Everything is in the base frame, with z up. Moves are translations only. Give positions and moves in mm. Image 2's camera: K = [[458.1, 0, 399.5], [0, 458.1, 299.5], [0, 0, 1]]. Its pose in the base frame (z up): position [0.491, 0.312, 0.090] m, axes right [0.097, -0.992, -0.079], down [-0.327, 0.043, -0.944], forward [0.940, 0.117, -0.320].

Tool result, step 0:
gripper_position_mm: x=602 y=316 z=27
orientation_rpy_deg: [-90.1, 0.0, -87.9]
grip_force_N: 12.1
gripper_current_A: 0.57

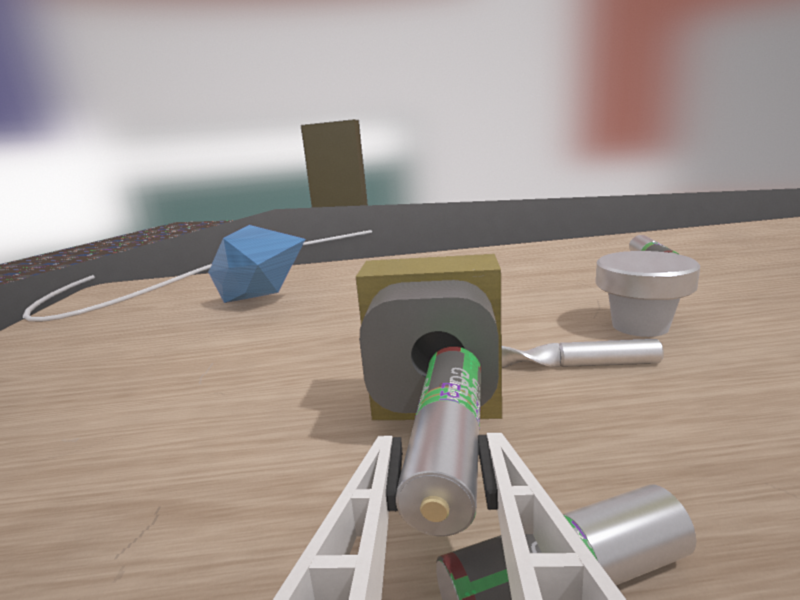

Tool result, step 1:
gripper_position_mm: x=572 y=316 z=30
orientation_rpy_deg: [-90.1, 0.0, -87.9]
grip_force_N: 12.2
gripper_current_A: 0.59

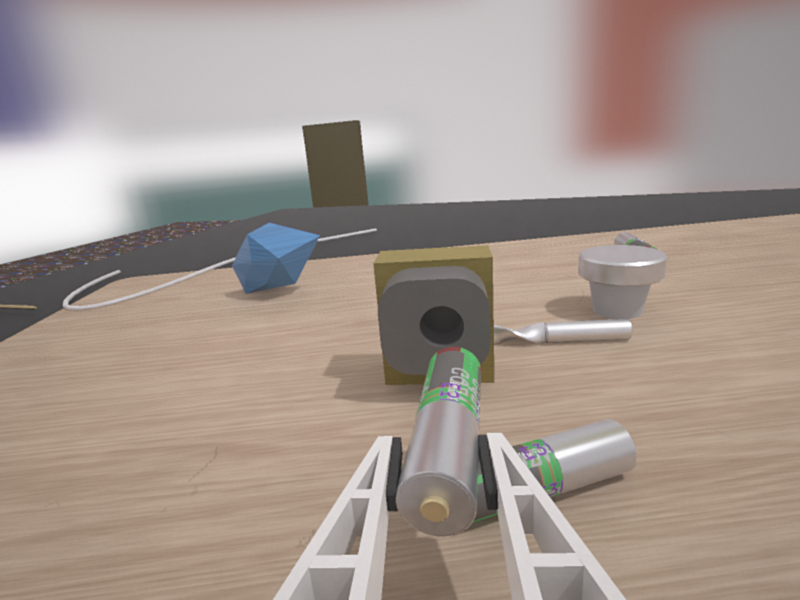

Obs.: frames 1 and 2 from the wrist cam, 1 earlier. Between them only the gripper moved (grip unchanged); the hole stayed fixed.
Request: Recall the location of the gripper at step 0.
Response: x=602 y=316 z=27
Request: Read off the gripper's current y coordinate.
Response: 316 mm
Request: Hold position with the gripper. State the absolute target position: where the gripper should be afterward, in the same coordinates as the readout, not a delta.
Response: x=572 y=316 z=30
